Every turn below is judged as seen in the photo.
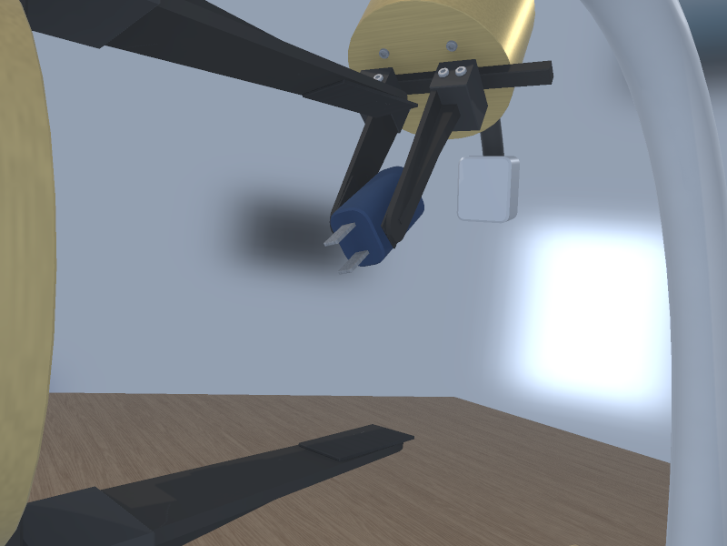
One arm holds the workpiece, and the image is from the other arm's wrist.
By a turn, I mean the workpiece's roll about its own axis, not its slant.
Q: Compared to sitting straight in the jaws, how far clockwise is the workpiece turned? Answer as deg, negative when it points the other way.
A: -15
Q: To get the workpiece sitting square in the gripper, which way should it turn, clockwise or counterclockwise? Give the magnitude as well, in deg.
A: clockwise, 15°
